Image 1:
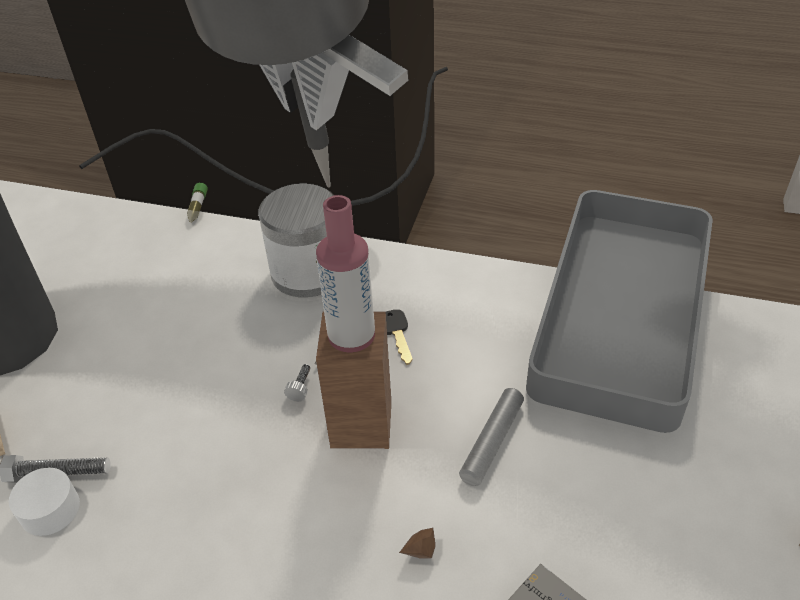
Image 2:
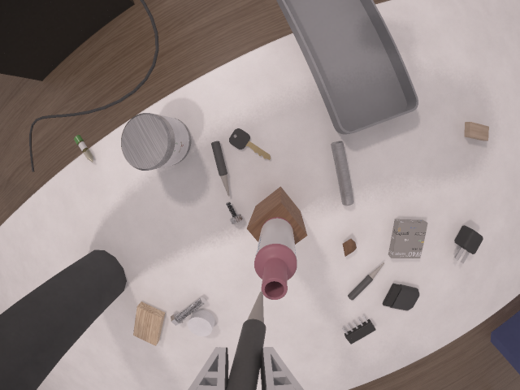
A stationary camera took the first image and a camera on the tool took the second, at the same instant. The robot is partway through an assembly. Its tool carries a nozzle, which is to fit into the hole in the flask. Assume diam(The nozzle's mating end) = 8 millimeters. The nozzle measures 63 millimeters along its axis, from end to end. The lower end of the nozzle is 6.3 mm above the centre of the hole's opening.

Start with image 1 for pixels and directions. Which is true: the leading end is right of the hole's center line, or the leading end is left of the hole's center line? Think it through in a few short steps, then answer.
Leading end at (328, 186), hole at (336, 203)
Gap along the axis ≈ 6.3 mm
Pushed straight in, it lands at (330, 196)
Its miss has a component of 6.0 px left
Scale that way ≈ 2.07 px/mm
Offset = 6.0 / 2.07 = 2.9 mm
So: Left
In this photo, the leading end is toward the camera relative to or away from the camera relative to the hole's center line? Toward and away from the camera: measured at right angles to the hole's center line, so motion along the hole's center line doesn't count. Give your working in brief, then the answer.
Image 1: leading end at (328, 186), hole at (336, 203)
Image 2: leading end at (261, 292), hole at (274, 289)
Let g be the gap along the axis, d the offset away from image 1's camera, and s the offset to the right in image 1
s ≈ -2.9 mm
In image 1 it looks 8.5 mm out along the axis: 0.79 g + 0.61 d = 8.5
In image 2 it looks 1.9 mm out along the axis: 0.51 g - 0.56 d - 0.65 s = 1.9
Solving: g = 6.3 mm, d = 5.7 mm
So: Away
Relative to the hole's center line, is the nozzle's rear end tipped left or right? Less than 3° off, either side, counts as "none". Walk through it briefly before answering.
Leading end at (328, 186)
30 mm back along its center line: (316, 134)
If it were straight, that would be at (322, 133)
The difference has a component of 6.1 px left
At about 2.2 px/mm, that's 6.1 / 2.2 = 2.8 mm
Its rear end leans asin(2.8 / 30) = 5° that way, so its leading end points right
So: Left
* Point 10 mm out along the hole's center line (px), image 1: (335, 186)
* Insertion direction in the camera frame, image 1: [0.04, 0.71, 0.70]
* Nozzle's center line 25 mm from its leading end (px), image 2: (254, 326)
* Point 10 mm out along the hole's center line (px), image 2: (273, 299)
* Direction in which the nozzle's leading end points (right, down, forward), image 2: [0.12, -0.25, 0.96]
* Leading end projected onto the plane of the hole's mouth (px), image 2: (262, 286)
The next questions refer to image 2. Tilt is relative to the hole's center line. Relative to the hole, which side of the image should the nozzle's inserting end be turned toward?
Left
